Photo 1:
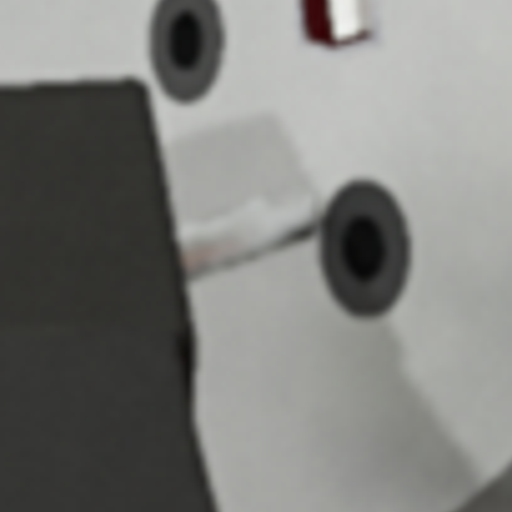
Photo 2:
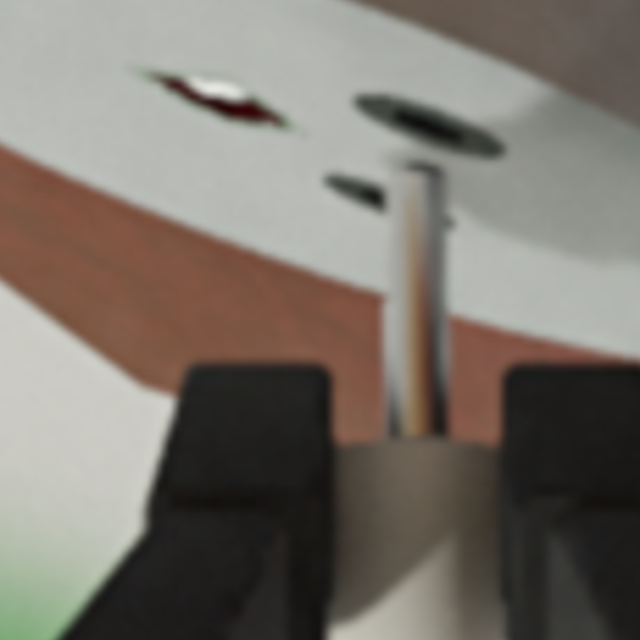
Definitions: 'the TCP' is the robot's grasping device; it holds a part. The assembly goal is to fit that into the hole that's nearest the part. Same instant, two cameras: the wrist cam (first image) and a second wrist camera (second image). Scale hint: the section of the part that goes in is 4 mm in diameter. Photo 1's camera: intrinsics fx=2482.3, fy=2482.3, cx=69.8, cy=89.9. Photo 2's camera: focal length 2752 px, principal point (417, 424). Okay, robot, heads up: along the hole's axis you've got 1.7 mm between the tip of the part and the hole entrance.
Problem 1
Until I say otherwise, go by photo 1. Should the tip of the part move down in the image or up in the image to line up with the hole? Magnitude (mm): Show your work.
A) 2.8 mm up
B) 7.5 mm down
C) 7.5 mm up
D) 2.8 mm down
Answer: Leading end at (307, 210), hole at (363, 248)
Gap along the axis ≈ 1.7 mm
Pushed straight in, it lands at (325, 210)
Its miss has a component of 39.8 px up in the image
Scale that way ≈ 14.08 px/mm
Offset = 39.8 / 14.08 = 2.8 mm
Answer: D
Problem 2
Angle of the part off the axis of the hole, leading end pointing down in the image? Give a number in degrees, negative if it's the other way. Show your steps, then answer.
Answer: Leading end at (307, 210)
10 mm back along its center line: (188, 253)
If it were straight, that would be at (195, 213)
The difference has a component of 39.9 px down in the image
At about 14.4 px/mm, that's 39.9 / 14.4 = 2.8 mm
Its rear end leans asin(2.8 / 10) = 16° that way, so its leading end points up in the image
Answer: -16
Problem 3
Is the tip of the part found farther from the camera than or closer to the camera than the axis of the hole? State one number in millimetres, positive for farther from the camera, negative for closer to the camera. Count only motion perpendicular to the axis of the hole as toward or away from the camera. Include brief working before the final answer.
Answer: Photo 1: leading end at (307, 210), hole at (363, 248)
Photo 2: leading end at (417, 168), hole at (429, 126)
Let g be the gap along the axis, d the offset away from photo 1's camera, and s the offset downward in photo 1
s ≈ -2.8 mm
In photo 1 it looks 3.9 mm out along the axis: 0.76 g + 0.65 d + 0.01 s = 3.9
In photo 2 it looks 2.8 mm out along the axis: 0.97 g + 0.18 d - 0.14 s = 2.8
Solving: g = 1.7 mm, d = 4.0 mm
Answer: 4.0
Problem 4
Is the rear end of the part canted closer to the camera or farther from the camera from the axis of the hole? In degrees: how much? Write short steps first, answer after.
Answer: If it were straight, the part would be seen about 51° from end-on
It's seen about 62° from end-on
Its rear end leans 62 - 51 = 11° farther from the camera, so its leading end points closer to the camera
Answer: Farther, 11°
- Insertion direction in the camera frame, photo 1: [0.83, 0.01, 0.56]
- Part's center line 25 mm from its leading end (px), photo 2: (417, 561)
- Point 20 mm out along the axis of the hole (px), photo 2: (320, 429)
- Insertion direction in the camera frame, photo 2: [0.33, -0.94, 0.13]
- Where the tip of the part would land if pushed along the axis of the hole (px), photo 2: (426, 144)
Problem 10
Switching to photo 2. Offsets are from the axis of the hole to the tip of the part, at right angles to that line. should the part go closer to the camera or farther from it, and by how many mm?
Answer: closer to the camera, 4.9 mm
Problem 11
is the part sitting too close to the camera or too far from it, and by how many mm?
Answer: too far from the camera, 4.9 mm
